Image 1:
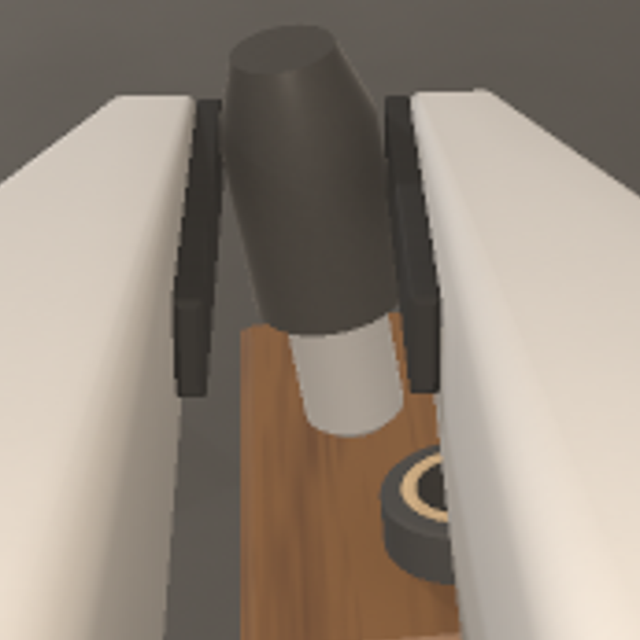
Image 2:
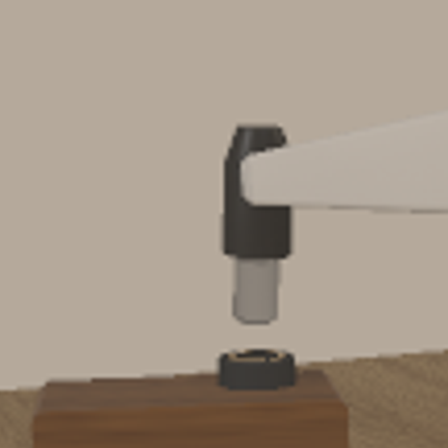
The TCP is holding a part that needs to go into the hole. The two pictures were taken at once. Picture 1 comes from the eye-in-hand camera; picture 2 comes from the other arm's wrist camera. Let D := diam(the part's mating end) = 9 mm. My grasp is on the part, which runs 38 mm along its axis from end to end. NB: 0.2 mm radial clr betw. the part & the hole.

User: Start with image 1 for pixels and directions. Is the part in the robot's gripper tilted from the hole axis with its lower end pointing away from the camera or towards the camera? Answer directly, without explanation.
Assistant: away

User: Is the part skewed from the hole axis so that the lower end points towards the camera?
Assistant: no

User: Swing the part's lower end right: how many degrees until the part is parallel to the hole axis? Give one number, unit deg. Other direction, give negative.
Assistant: -5

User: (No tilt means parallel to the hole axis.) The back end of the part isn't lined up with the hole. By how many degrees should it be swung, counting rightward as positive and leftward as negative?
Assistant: +5°
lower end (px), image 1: [357, 416]
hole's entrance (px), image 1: [465, 484]
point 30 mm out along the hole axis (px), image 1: [446, 206]
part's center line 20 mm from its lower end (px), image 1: [319, 235]
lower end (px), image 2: [255, 321]
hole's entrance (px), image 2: [256, 356]
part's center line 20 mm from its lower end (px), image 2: [257, 222]
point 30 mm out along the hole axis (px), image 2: [251, 210]
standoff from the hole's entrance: 9 mm
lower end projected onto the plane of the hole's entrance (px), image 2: [256, 364]
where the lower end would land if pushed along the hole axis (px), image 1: [364, 491]
